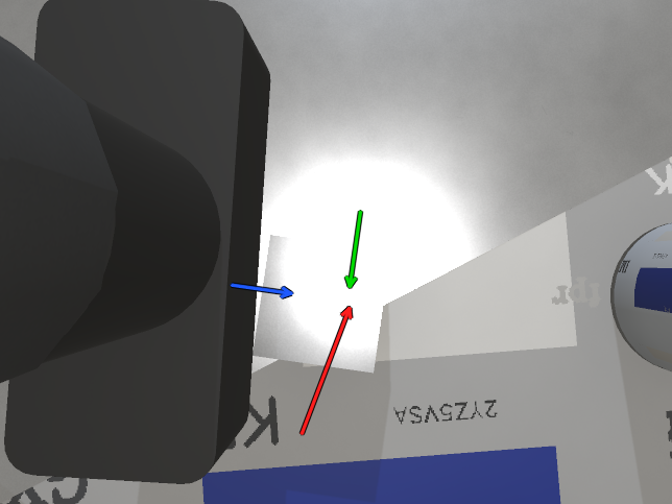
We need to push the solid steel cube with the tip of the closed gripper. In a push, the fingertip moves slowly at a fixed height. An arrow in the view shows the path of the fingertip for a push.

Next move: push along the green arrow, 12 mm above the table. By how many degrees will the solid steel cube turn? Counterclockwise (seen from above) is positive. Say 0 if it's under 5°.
-14
